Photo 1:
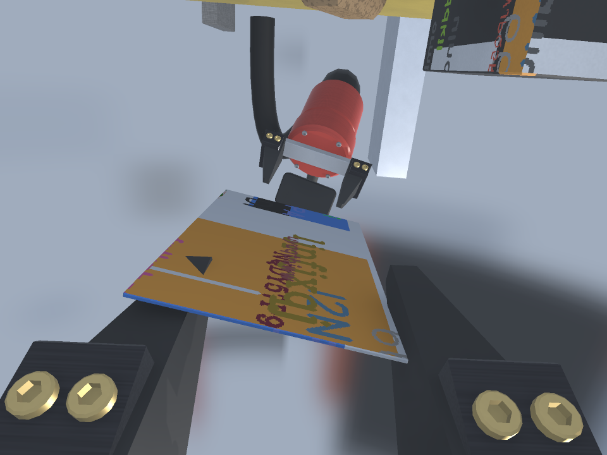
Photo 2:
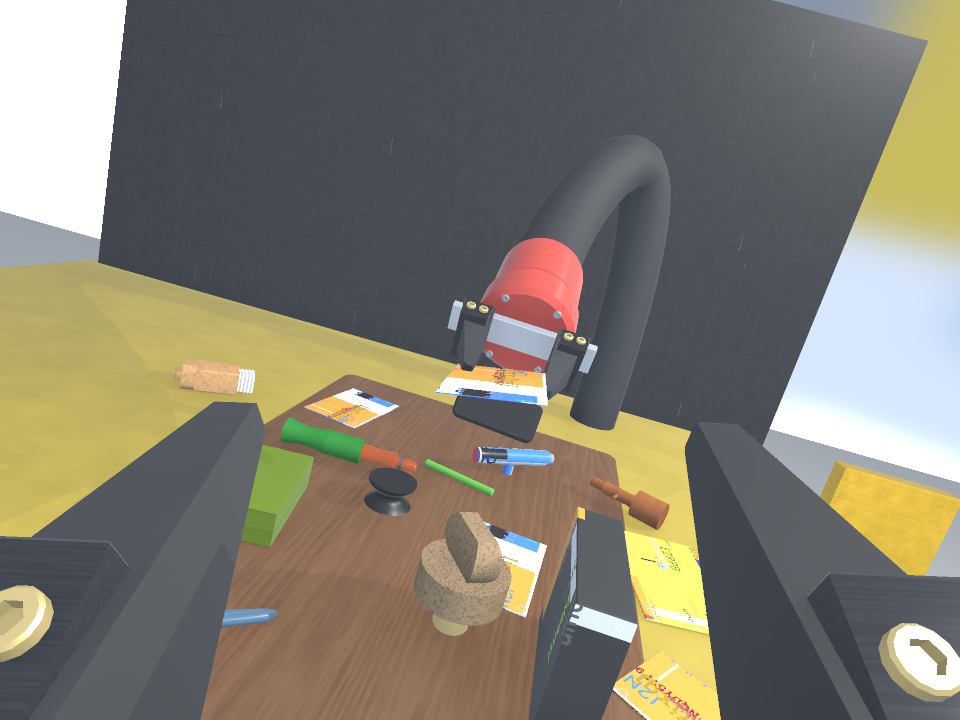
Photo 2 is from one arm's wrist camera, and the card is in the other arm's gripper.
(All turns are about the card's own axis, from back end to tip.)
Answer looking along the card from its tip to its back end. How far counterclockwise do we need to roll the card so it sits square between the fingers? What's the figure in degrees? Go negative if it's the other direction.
-12
